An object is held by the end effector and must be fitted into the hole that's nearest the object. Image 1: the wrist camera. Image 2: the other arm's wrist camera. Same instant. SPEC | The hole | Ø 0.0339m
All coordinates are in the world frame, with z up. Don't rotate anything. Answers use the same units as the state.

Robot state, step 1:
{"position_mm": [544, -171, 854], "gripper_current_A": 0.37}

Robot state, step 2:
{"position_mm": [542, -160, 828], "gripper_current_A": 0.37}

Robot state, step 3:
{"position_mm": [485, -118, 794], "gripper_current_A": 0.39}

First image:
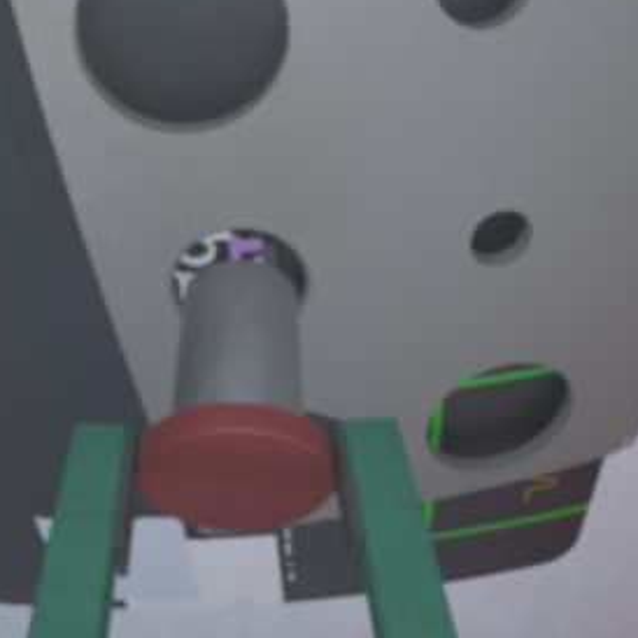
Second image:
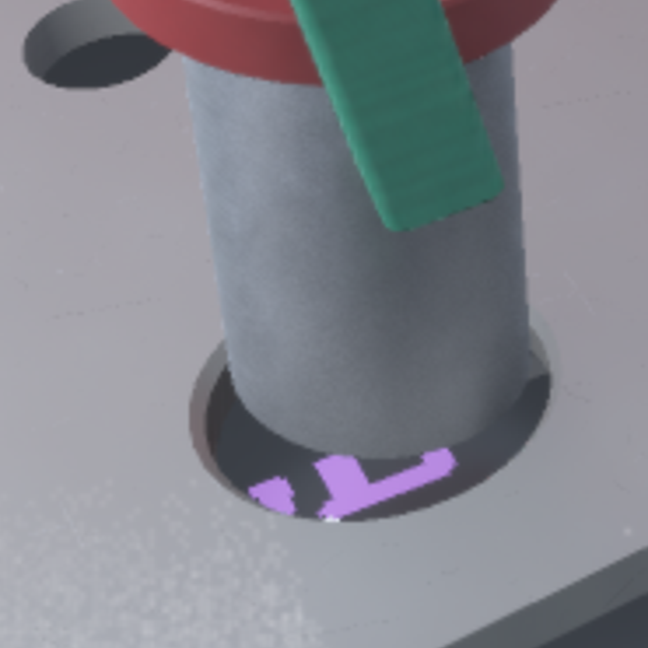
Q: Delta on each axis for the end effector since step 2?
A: [-57, 42, -34]
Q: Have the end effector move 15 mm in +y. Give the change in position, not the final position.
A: [0, 15, 0]
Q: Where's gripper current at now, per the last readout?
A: 0.39 A
